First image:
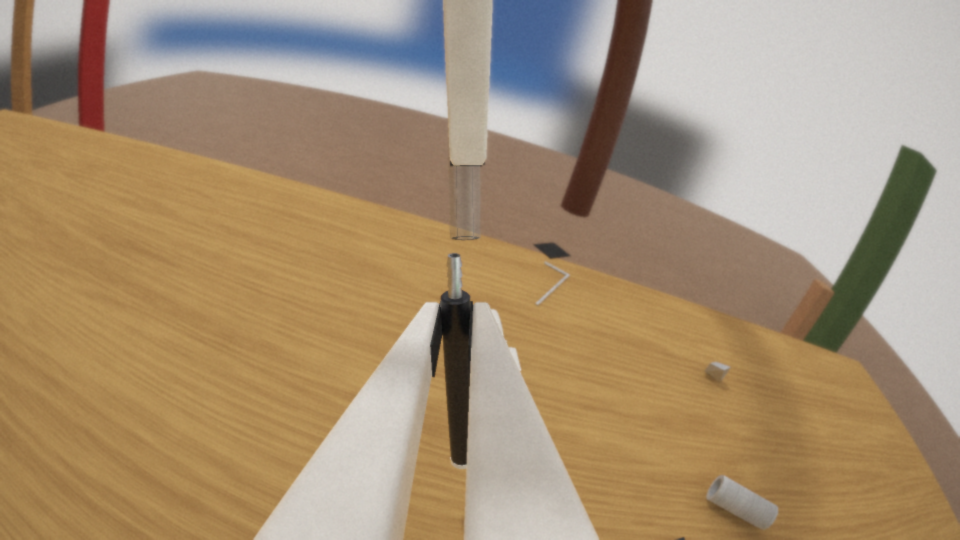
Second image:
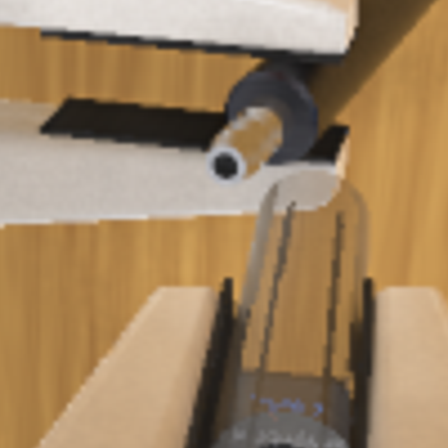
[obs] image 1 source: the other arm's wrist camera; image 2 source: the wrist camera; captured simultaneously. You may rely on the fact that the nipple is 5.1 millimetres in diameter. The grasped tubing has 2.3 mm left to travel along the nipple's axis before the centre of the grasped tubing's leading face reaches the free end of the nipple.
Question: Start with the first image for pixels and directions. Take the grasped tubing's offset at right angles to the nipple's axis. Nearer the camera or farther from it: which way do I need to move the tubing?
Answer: Nearer the camera.
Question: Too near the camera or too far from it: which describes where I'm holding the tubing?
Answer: Too far from it.
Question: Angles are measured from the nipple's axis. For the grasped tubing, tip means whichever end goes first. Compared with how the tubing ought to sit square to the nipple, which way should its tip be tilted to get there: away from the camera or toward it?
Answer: Away from the camera
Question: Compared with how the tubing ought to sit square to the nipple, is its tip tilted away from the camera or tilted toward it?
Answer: Toward it
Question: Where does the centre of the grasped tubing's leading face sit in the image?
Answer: x=465, y=238
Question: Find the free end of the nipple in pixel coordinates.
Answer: x=454, y=255
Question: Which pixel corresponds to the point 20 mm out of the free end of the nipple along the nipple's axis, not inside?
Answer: x=452, y=194
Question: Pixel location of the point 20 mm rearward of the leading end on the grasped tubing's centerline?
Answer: x=464, y=178
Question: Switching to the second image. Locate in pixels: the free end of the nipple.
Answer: x=225, y=166
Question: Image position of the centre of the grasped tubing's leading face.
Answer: x=313, y=222
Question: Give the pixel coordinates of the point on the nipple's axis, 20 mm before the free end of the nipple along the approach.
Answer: x=152, y=242
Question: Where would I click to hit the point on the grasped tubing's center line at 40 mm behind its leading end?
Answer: x=288, y=424
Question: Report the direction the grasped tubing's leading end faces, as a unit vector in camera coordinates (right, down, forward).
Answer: [0.00, -0.34, 0.94]
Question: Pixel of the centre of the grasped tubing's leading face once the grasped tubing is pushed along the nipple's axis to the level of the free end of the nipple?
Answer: x=320, y=213
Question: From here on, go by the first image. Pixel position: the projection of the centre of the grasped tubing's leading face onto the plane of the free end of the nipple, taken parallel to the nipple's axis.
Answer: x=465, y=244
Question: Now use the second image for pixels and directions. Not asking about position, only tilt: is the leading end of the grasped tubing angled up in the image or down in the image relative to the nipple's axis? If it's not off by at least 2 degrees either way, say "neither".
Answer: neither
